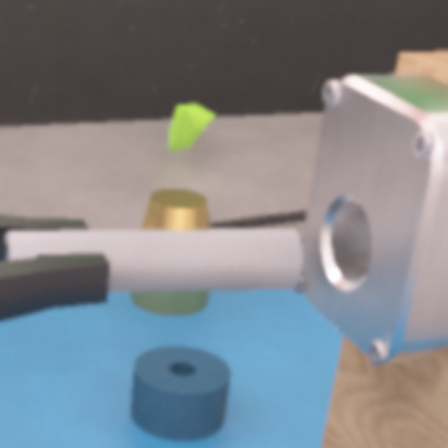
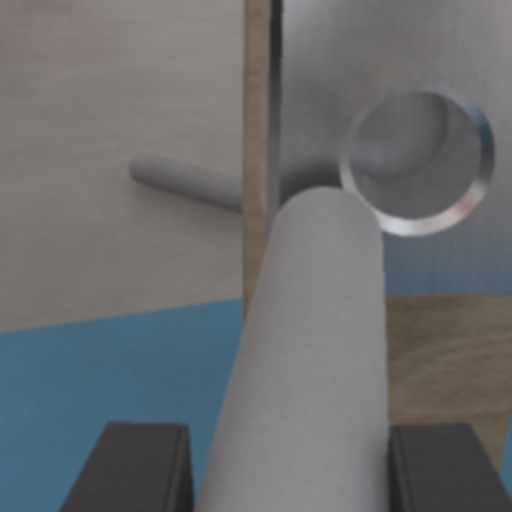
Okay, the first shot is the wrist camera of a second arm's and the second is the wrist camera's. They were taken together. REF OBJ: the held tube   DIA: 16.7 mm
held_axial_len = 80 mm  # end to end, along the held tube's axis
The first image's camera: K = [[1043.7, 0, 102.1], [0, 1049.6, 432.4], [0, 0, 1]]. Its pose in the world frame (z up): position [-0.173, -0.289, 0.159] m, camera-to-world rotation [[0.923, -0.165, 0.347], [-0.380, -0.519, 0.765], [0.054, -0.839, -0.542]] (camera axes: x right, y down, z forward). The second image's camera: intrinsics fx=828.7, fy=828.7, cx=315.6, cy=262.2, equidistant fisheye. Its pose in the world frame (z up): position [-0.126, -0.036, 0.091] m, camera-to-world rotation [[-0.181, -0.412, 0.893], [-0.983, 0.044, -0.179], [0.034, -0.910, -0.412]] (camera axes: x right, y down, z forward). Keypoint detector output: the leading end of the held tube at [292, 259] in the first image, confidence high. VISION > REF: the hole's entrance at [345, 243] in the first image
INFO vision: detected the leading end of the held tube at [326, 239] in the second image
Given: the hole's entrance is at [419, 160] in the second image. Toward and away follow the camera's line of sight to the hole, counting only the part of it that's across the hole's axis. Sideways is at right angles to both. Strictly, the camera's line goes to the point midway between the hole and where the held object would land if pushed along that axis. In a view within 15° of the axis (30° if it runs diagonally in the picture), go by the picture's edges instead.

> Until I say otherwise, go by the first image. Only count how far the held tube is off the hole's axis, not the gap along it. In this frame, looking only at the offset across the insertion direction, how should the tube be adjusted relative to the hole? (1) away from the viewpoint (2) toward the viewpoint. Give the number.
2
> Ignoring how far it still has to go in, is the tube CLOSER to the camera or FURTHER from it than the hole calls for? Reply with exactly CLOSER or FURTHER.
FURTHER
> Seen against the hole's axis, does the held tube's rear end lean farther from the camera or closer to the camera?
Farther
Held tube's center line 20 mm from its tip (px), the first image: [223, 260]
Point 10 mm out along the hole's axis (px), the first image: [312, 246]
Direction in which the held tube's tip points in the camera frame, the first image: [0.99, -0.04, 0.15]
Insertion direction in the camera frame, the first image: [0.95, -0.13, 0.30]
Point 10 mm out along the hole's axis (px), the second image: [435, 181]
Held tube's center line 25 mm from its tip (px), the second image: [317, 318]
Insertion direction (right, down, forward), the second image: [-0.12, -0.41, 0.90]
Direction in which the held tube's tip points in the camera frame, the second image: [0.06, -0.41, 0.91]
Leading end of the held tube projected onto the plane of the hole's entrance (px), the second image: [321, 223]
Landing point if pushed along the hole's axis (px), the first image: [312, 257]
